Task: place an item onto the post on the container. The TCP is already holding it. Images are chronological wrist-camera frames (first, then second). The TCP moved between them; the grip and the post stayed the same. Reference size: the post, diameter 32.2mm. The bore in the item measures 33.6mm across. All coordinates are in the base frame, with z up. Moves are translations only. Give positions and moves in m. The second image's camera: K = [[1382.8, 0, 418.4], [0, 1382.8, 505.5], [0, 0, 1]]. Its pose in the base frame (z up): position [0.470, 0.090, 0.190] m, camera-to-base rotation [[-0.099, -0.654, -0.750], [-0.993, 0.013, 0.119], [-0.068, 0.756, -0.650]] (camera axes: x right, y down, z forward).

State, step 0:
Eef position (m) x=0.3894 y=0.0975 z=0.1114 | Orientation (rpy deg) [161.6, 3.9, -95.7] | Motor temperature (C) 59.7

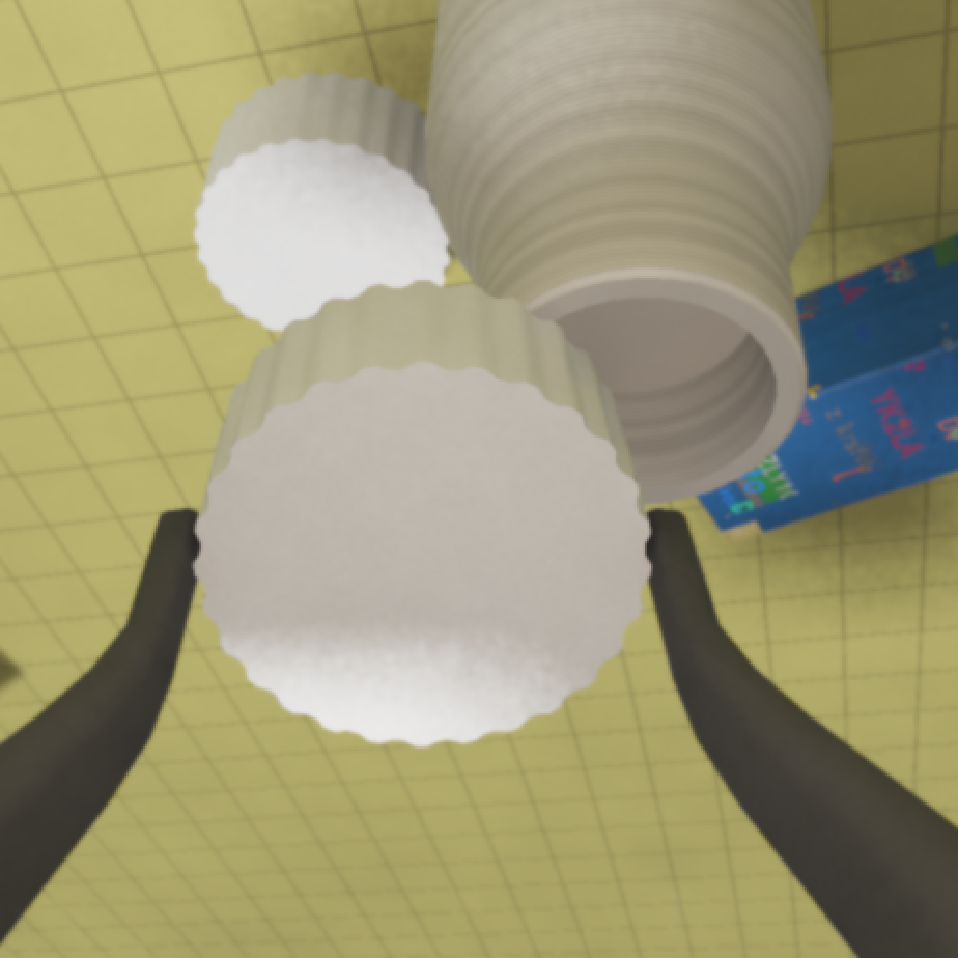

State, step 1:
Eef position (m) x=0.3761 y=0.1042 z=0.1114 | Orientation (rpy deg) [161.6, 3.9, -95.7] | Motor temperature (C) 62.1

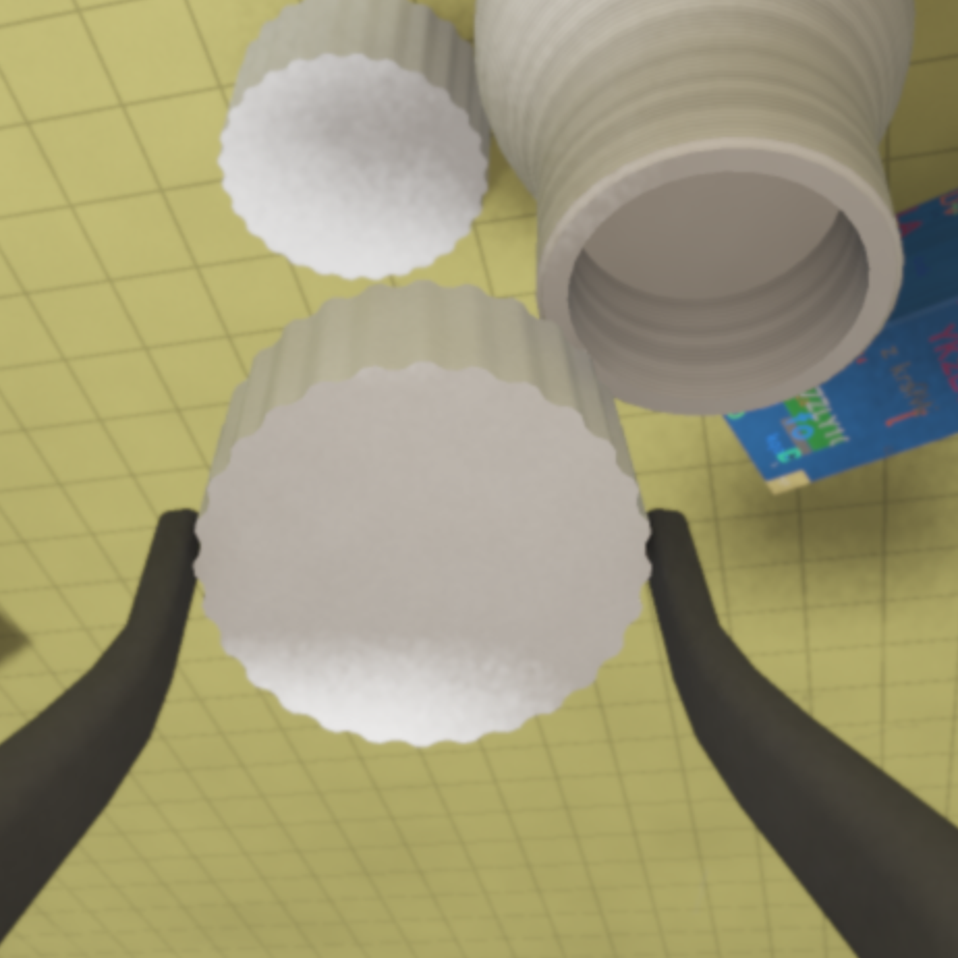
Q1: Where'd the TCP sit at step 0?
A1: x=0.3894 y=0.0975 z=0.1114
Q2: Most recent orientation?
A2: [161.6, 3.9, -95.7]
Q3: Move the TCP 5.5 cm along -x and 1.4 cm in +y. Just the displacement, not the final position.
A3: x=-0.0550 y=0.0140 z=0.0000
